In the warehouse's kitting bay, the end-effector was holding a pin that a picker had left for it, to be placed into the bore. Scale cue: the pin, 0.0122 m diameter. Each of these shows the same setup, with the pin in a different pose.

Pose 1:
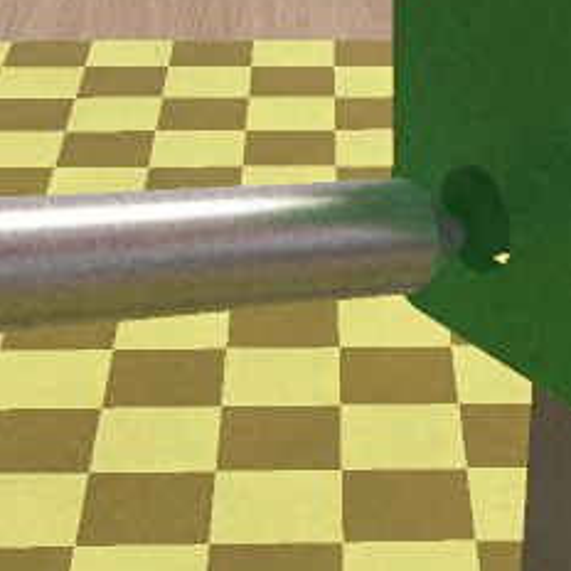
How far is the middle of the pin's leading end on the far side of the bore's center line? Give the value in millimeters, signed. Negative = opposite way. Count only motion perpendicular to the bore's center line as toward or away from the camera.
-1.6
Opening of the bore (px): (474, 219)

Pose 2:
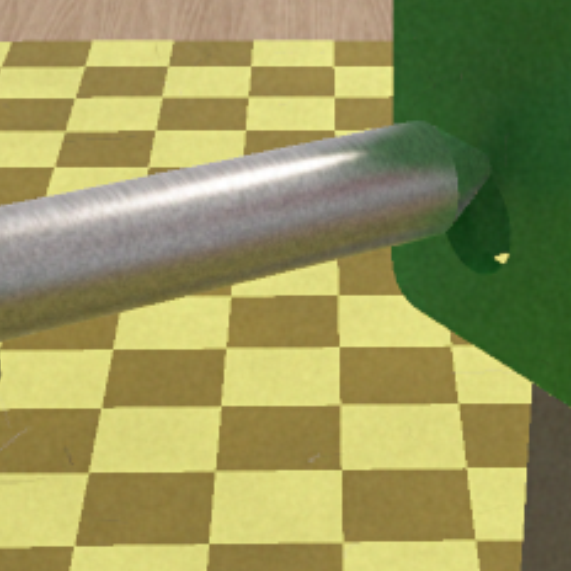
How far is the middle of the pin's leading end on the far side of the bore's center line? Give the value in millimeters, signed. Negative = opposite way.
-4.6
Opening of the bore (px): (474, 219)

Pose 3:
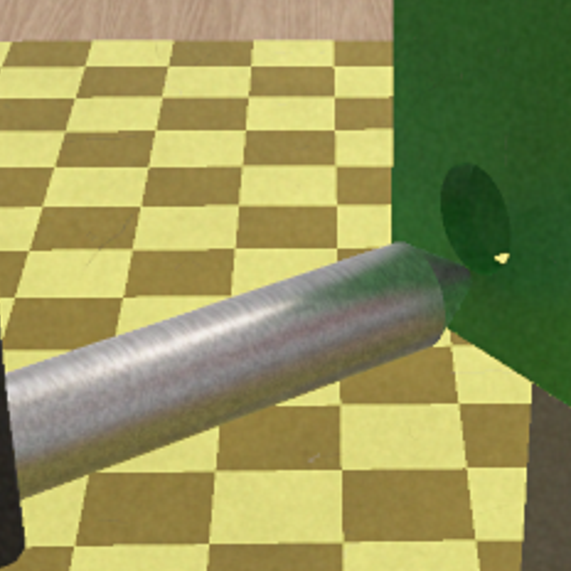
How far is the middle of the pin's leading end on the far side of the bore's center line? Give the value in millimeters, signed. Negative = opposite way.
3.2
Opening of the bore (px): (474, 219)

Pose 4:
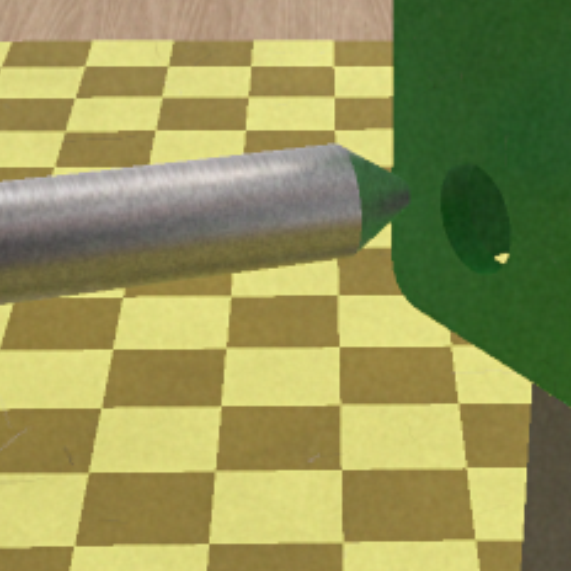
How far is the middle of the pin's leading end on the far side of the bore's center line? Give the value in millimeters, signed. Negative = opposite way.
1.5
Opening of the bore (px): (474, 219)

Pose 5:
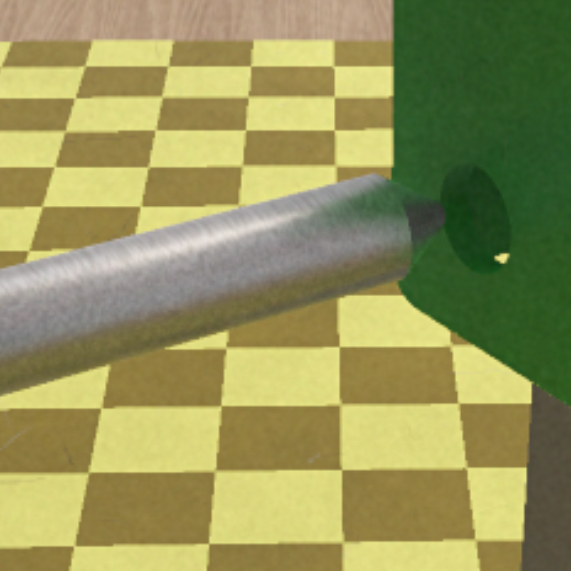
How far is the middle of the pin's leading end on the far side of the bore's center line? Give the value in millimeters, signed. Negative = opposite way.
5.2
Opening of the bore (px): (474, 219)

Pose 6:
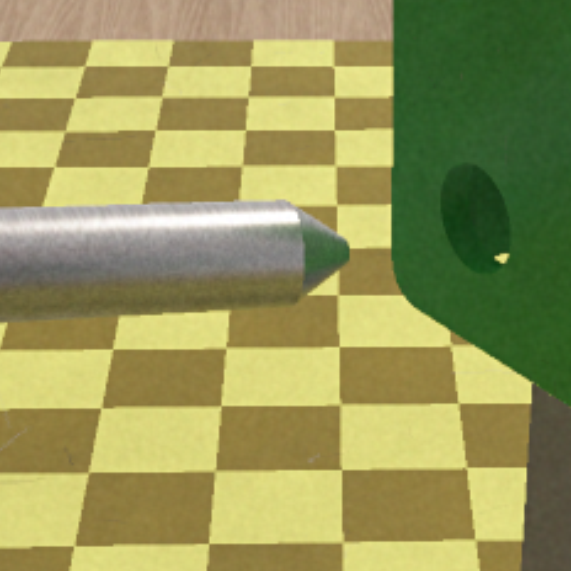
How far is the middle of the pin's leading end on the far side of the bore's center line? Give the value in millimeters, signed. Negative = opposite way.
15.1
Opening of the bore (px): (474, 219)

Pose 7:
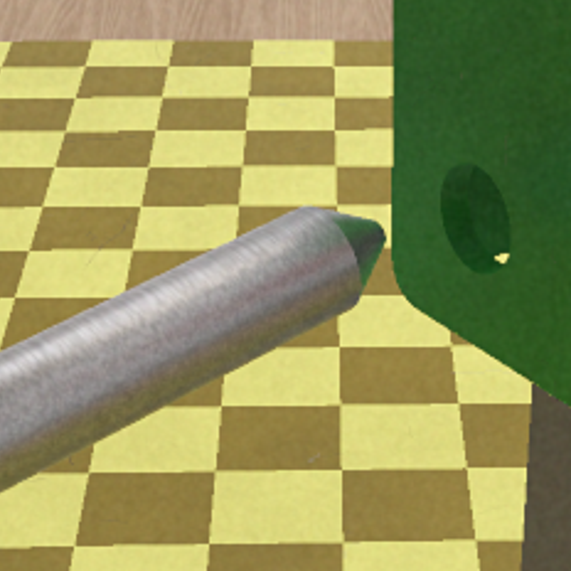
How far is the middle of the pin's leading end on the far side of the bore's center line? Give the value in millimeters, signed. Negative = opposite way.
3.7
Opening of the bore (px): (474, 219)

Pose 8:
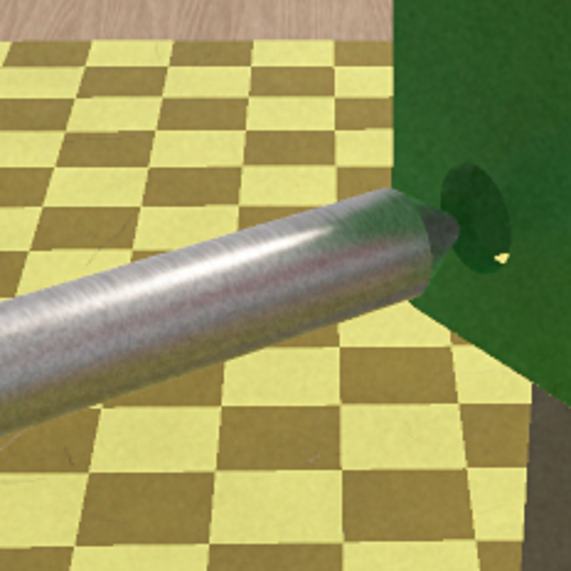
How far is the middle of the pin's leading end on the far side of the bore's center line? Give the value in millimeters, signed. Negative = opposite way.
0.0
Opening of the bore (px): (474, 219)
